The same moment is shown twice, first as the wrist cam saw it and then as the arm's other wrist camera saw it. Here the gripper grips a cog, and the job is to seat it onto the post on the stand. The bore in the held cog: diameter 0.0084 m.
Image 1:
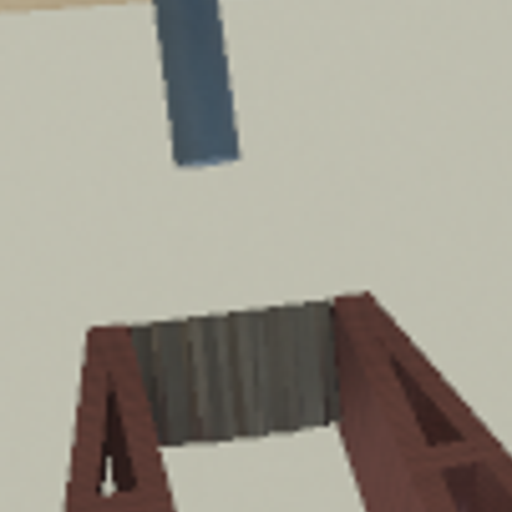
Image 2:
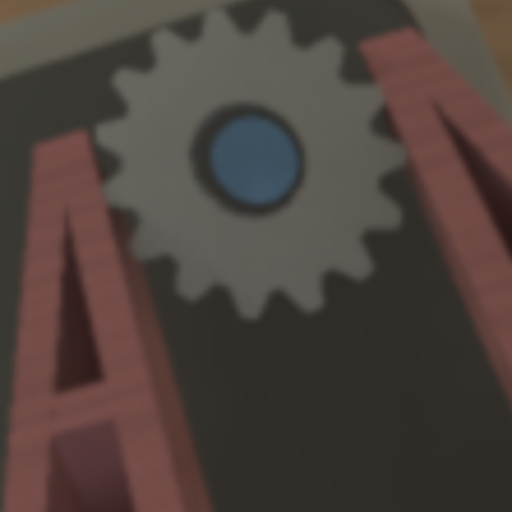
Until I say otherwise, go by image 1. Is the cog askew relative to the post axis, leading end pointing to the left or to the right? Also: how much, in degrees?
0°
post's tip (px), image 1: [207, 163]
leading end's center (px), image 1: [225, 313]
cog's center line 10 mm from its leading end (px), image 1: [234, 405]
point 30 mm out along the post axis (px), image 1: [237, 439]
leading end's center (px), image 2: [251, 159]
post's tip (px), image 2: [254, 160]
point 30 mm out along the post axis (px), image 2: [247, 159]
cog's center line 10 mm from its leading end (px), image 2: [248, 159]
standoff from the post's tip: 16.4 mm
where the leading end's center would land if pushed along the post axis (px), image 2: [254, 160]
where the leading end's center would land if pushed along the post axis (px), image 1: [207, 163]
